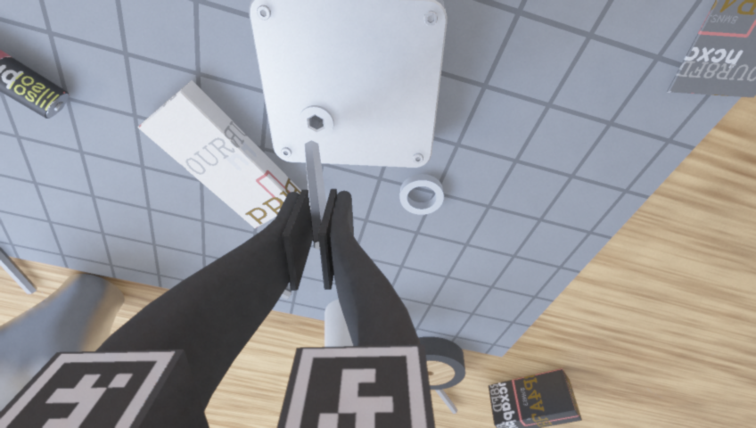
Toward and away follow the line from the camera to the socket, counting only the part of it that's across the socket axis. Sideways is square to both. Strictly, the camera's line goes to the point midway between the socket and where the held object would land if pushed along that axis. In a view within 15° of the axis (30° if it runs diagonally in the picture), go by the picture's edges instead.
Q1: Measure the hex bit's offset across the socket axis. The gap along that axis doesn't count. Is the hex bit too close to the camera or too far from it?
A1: Too far
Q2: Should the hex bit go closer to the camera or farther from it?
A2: Closer
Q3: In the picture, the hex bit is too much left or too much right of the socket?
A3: Too much right
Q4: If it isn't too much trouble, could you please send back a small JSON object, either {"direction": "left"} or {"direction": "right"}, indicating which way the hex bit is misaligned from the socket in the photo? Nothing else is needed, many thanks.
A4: {"direction": "right"}
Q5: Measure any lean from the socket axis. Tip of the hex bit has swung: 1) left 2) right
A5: 1
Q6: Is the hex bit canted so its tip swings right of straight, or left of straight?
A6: Left
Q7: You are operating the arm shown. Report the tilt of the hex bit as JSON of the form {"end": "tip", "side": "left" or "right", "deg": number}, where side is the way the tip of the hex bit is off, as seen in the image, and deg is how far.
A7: {"end": "tip", "side": "left", "deg": 16.0}
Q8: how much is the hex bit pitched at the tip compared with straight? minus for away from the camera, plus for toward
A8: +1.6°
